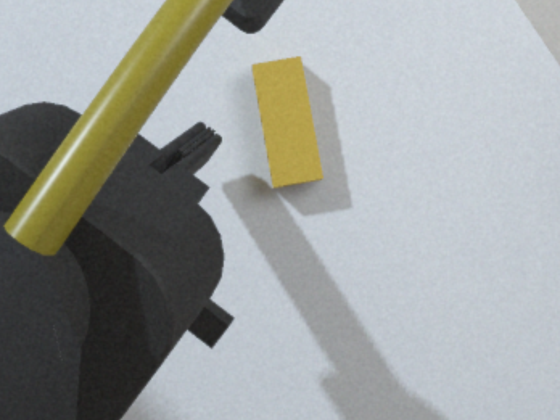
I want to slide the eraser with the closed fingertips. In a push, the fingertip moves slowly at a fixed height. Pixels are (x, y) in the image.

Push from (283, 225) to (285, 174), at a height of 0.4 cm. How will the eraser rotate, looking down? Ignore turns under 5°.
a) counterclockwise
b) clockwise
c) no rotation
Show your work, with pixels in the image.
In the image, it goes mostly up.
The center of mass is at (286, 122).
The push's line passes through the center of mass.
Pushing up, through the center of mass, slides it with almost no turn.
Answer: c
